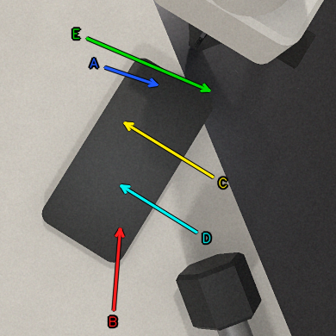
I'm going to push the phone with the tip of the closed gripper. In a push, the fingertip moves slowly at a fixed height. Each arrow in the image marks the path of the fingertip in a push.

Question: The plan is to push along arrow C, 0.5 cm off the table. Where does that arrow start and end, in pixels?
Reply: From (212, 176) to (125, 123)

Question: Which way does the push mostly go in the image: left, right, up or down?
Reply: left

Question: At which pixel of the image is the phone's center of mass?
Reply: (127, 159)

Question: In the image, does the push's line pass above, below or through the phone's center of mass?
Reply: Above it

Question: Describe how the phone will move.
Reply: It slides, and turns counterclockwise by about 35° (seen from above).
